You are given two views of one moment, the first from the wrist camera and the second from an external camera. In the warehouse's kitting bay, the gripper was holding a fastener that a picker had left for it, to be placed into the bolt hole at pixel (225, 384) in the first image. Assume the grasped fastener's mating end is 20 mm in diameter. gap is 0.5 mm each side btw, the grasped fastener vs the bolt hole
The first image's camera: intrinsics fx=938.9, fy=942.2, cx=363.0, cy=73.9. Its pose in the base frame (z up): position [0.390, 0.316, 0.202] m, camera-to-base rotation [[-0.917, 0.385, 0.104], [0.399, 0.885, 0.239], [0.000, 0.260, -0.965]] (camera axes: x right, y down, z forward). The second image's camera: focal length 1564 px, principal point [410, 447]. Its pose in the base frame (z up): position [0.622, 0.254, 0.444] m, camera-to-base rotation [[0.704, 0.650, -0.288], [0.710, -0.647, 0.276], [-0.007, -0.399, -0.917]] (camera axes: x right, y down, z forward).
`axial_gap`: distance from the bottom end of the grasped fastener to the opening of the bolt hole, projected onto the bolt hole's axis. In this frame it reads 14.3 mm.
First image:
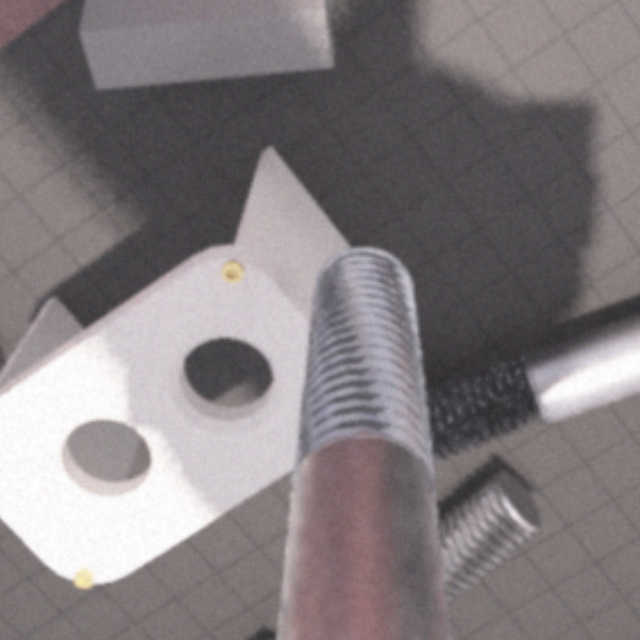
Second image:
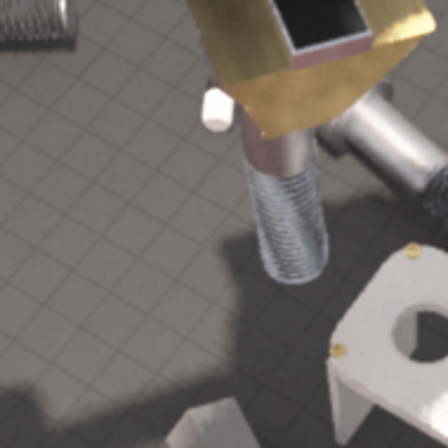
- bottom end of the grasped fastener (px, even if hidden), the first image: [363, 290]
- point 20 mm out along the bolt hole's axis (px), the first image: [211, 443]
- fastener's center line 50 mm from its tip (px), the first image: [363, 458]
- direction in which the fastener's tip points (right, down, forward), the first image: [0.00, -0.26, 0.97]
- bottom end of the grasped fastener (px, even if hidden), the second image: [295, 257]
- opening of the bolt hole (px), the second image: [426, 329]
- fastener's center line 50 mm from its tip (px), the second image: [281, 163]
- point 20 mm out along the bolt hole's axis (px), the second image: [426, 297]
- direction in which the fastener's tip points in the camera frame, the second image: [0.01, 0.40, 0.92]
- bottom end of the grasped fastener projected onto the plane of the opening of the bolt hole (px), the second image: [298, 280]
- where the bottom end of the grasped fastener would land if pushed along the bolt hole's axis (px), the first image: [363, 257]
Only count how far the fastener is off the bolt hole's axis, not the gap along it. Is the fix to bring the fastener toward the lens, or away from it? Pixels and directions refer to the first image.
Away from the lens, 34.4 mm.
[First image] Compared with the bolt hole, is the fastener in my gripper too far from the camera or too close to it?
It's too close to the camera.
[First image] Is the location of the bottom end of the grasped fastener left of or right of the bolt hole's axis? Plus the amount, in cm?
right, 2.55 cm
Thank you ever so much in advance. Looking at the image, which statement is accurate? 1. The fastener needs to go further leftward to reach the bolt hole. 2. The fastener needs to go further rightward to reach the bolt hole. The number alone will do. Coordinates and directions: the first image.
1
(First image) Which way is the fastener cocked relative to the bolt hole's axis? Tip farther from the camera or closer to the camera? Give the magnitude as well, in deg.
0.0°
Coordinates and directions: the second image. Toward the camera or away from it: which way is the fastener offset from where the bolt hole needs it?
Away
